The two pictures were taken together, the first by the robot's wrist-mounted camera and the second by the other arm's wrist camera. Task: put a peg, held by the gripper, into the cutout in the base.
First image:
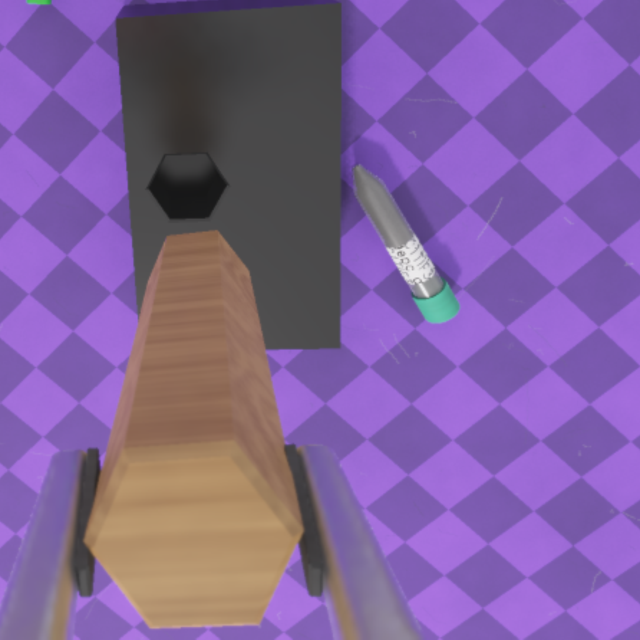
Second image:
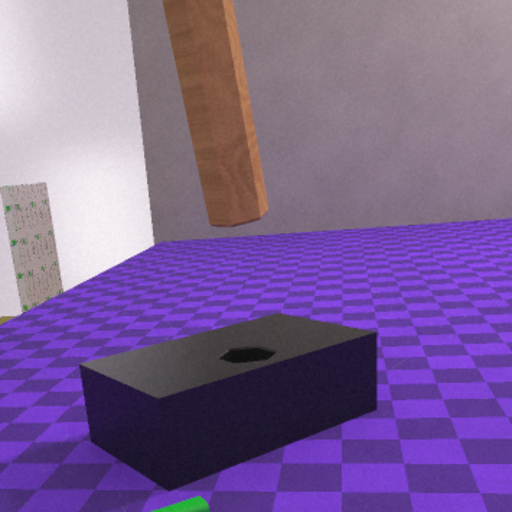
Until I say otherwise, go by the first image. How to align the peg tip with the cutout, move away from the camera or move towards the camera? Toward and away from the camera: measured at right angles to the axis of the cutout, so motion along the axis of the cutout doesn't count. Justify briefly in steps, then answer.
The first image: tip at (198, 274), cutout at (187, 188)
The second image: tip at (239, 219), cutout at (247, 354)
Let g be the gap along the axis, d the offset away from the first image's camera, and s the offset to the right in the first image
s ≈ 1.7 mm
In the first image it looks 22.2 mm out along the axis: 0.35 g + 0.94 d - 0.01 s = 22.2
In the second image it looks 55.9 mm out along the axis: 0.96 g + 0.17 d + 0.22 s = 55.9
Solving: g = 57.4 mm, d = 2.2 mm
So: towards
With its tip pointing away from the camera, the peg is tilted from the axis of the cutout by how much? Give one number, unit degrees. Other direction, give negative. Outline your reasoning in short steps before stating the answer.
If it were straight, the peg would be seen about 27° from end-on
It's seen about 17° from end-on
Its rear end leans 27 - 17 = 10° towards the camera, so its tip points away from the camera
So: 10
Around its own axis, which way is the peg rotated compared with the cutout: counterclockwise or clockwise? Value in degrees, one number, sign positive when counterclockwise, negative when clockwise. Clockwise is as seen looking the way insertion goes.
5
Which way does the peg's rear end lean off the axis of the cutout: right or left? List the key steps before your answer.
Tip at (198, 274)
50 mm back along its center line: (196, 353)
If it were straight, that would be at (205, 395)
The difference has a component of 7.5 px left
At about 5.29 px/mm, that's 7.5 / 5.29 = 1.4 mm
Its rear end leans asin(1.4 / 50) = 2° that way, so its tip points right
So: left
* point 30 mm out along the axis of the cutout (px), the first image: (189, 223)
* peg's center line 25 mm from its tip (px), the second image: (228, 157)
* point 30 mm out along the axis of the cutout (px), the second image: (242, 286)
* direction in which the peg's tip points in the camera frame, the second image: [0.21, 0.88, 0.43]
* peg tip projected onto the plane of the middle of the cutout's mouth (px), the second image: (249, 352)
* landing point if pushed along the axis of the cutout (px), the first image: (192, 194)
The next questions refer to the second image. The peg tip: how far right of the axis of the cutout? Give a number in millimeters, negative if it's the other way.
1.0
